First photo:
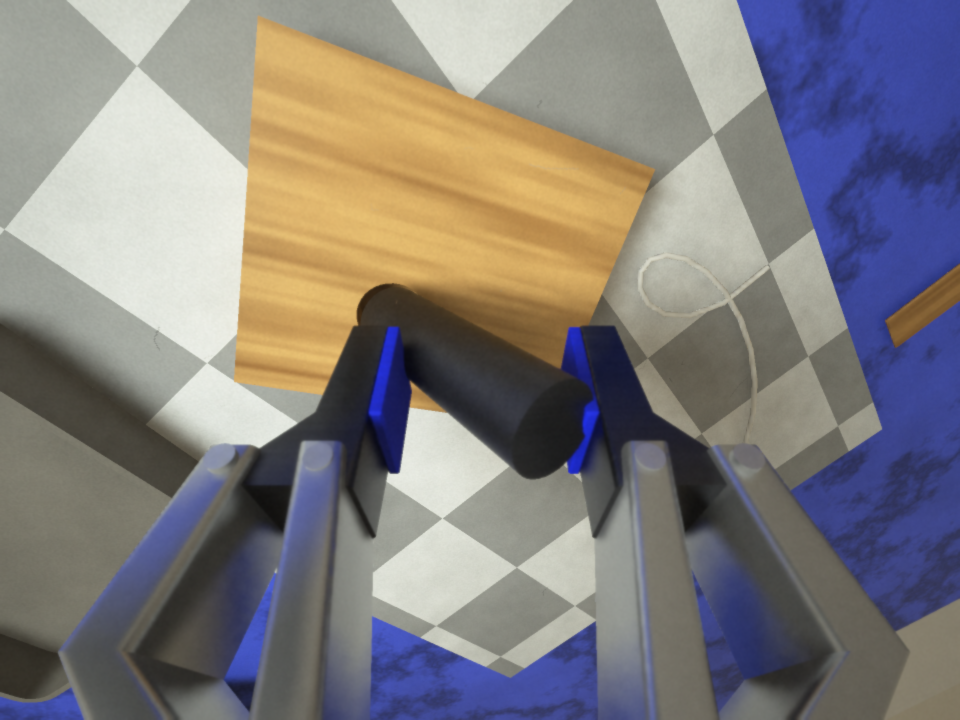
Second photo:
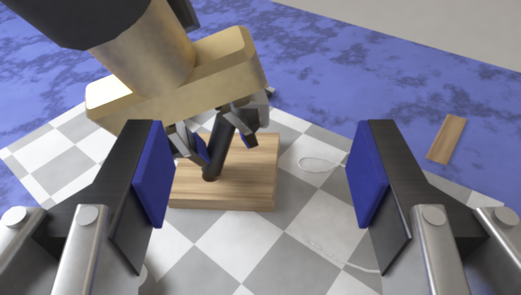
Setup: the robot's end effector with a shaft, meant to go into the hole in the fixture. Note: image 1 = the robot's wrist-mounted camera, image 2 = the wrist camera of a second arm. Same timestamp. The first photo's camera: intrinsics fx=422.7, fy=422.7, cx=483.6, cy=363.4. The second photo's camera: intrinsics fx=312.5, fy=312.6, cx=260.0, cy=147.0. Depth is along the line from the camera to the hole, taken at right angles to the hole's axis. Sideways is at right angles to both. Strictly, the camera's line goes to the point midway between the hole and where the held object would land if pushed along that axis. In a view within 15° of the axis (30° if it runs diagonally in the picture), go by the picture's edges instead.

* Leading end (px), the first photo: (394, 321)
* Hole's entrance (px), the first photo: (392, 316)
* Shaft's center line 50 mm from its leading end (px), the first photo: (507, 397)
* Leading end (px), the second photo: (211, 169)
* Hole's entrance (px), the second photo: (212, 174)
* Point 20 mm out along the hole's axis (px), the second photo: (207, 160)
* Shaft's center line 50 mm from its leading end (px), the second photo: (223, 130)
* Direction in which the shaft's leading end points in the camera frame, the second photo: [-0.31, 0.73, 0.61]
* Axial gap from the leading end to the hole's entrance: 5.5 mm
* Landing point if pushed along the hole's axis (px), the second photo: (212, 173)
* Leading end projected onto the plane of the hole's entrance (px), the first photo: (393, 314)
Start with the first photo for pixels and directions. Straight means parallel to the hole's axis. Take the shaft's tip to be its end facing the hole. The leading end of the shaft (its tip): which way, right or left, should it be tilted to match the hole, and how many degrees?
Right, 24.9°
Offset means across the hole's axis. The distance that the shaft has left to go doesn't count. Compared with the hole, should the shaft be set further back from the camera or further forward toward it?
Further back
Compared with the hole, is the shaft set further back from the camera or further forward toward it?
Further forward
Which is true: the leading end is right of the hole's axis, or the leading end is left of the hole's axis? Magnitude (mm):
Right, 0.4 mm
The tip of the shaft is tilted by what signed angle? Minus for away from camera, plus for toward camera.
-2.8°
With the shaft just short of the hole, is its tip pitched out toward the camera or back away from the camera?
Back away from the camera
